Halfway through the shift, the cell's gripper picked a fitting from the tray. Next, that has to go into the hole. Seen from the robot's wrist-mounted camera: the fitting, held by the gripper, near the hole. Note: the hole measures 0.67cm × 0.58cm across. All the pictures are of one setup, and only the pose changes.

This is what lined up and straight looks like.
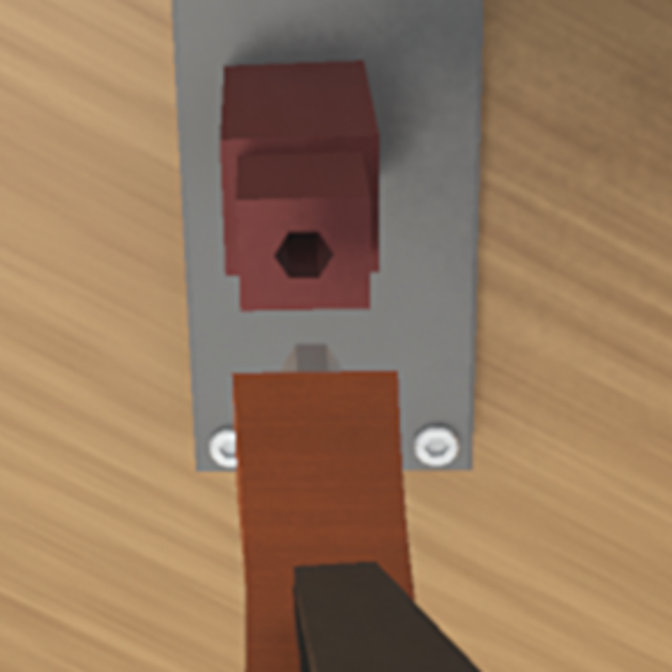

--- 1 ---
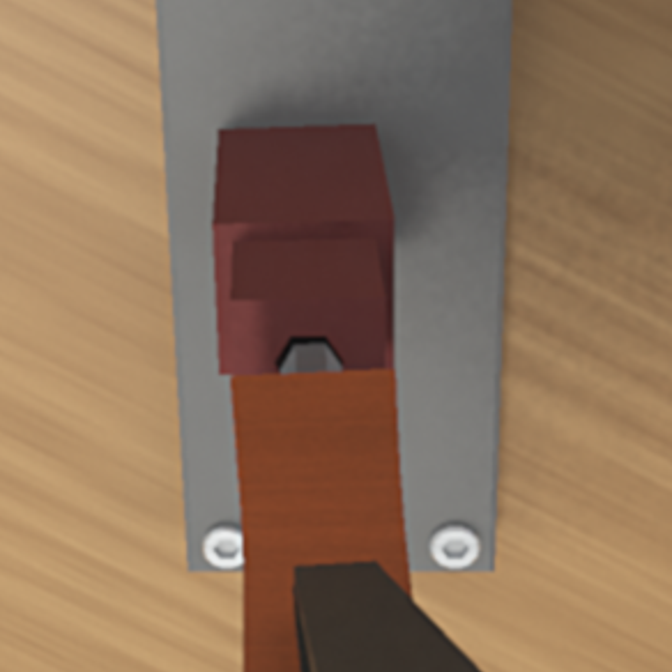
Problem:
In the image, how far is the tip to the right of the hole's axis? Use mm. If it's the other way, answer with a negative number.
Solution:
0.2
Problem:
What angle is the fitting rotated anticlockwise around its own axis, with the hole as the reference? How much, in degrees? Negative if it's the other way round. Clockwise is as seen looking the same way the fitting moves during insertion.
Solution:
2
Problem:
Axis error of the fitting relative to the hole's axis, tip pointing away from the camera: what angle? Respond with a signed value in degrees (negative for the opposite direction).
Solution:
0
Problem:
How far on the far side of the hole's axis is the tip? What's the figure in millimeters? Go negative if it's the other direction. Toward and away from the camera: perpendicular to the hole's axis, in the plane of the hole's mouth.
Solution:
0.3
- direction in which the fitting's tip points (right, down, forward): [0.10, -0.38, 0.92]
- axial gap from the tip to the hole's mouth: 0.1 mm

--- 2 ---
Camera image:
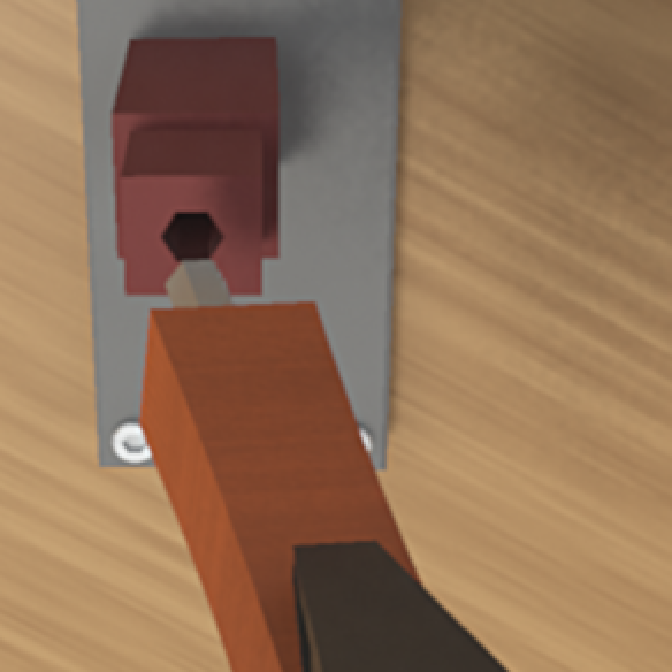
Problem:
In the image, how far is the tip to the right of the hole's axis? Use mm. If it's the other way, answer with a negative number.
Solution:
0.6
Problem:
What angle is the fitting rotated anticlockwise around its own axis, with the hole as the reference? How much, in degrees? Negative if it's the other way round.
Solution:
-5
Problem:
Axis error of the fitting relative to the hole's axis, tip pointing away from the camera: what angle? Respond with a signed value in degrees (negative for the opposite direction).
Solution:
-9
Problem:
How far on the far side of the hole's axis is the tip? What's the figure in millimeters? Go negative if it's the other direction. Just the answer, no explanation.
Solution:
-3.2
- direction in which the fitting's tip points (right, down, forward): [-0.15, -0.52, 0.84]
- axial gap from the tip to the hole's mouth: 17.3 mm

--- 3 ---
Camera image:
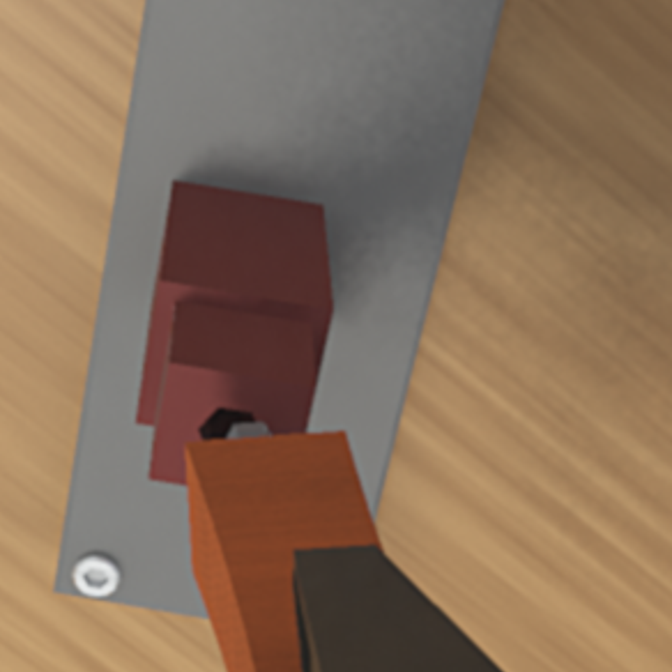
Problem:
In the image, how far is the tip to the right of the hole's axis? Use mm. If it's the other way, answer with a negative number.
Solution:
1.9
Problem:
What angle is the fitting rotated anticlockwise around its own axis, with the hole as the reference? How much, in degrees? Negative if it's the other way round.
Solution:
12
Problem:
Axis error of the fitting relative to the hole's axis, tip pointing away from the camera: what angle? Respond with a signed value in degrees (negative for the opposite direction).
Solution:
9
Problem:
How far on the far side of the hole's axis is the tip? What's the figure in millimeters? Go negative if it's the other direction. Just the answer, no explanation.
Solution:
0.1
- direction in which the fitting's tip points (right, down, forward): [-0.03, -0.24, 0.97]
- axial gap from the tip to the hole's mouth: 1.9 mm
